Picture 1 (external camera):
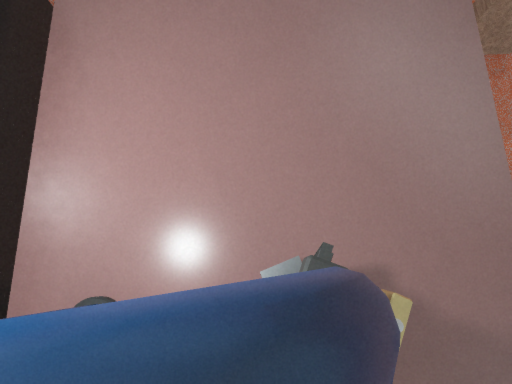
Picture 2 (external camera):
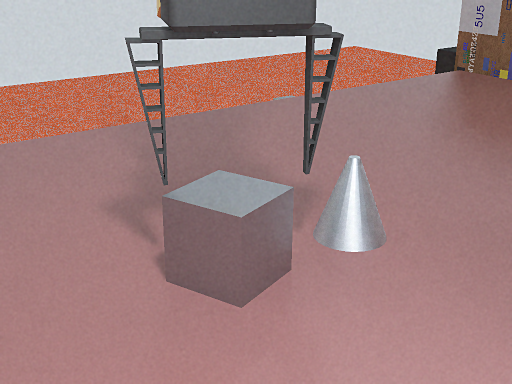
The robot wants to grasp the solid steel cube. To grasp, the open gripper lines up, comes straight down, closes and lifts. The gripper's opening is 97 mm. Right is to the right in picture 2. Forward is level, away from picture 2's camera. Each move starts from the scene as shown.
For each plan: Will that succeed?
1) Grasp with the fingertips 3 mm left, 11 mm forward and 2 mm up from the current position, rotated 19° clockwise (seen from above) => No
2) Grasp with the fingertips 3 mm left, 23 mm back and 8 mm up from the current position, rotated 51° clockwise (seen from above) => No
